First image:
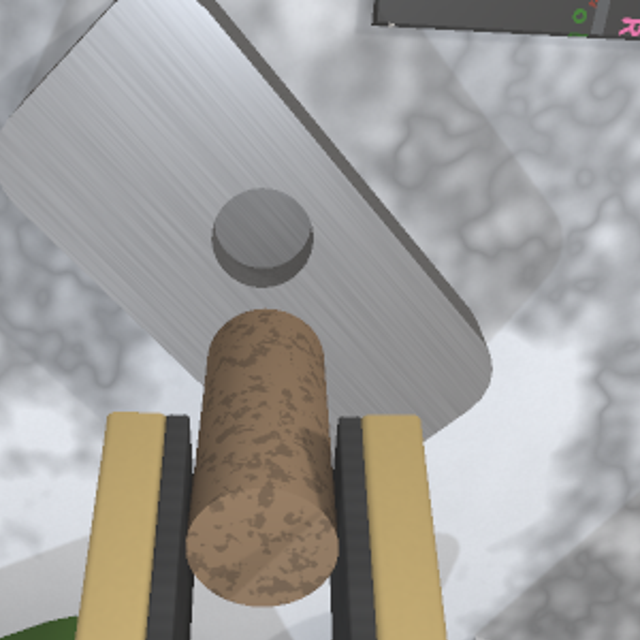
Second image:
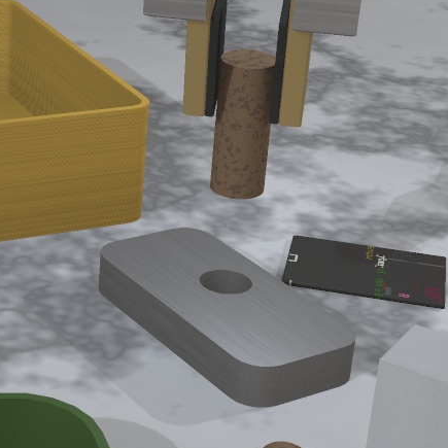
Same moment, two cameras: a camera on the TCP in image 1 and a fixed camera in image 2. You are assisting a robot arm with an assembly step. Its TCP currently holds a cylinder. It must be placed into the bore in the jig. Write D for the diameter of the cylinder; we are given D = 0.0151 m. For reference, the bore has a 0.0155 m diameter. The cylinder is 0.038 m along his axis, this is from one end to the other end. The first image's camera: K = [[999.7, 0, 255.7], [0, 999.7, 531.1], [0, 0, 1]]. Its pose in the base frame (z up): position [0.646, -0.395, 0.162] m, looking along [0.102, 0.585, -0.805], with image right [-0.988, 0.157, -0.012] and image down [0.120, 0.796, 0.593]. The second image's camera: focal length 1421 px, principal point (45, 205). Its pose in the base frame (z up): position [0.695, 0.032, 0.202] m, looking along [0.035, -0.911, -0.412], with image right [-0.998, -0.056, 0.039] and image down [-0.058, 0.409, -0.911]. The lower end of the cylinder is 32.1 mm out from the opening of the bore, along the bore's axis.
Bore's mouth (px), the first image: (262, 239)
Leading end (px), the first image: (265, 362)
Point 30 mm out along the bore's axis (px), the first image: (260, 323)
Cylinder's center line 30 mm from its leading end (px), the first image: (263, 500)
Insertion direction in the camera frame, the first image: [0.01, -0.59, 0.80]
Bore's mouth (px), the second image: (225, 281)
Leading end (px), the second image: (236, 187)
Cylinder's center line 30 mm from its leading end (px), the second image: (246, 87)
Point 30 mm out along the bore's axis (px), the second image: (235, 188)
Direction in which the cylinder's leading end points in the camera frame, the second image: [-0.03, 0.90, 0.44]
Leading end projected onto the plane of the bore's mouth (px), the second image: (226, 288)
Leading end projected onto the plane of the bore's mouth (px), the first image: (266, 267)

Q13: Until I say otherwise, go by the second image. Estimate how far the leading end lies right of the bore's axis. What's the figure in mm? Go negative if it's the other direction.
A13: 0.4

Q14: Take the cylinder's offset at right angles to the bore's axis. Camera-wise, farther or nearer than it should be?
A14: Nearer

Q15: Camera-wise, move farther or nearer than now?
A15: Farther

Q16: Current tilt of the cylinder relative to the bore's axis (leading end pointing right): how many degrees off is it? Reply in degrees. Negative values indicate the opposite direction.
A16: 0.4

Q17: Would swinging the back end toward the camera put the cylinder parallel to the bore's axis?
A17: No

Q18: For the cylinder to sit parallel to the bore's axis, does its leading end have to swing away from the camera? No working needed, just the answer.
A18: No
